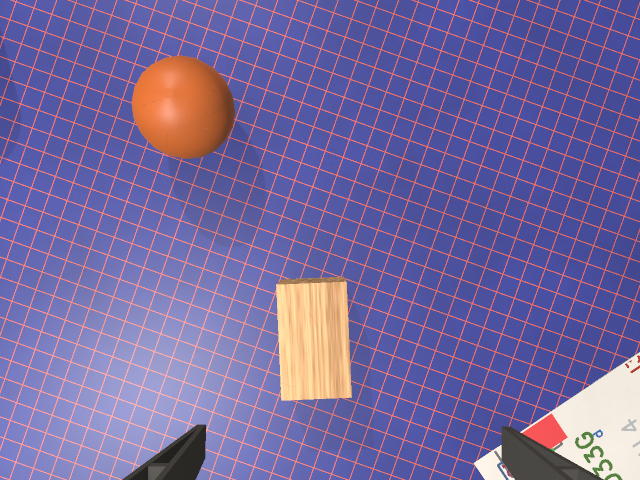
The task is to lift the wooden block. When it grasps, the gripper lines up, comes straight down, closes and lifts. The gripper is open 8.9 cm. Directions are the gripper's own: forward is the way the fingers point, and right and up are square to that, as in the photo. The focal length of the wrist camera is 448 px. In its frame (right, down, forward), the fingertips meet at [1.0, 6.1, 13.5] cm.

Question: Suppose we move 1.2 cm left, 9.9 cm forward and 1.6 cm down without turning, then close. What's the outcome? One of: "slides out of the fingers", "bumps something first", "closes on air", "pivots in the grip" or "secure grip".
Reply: secure grip

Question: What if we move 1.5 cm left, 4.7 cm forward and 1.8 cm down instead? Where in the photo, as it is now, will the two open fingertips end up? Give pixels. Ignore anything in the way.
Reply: [198, 431] and [416, 433]

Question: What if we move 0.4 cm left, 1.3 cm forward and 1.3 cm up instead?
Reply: [203, 383] and [472, 385]
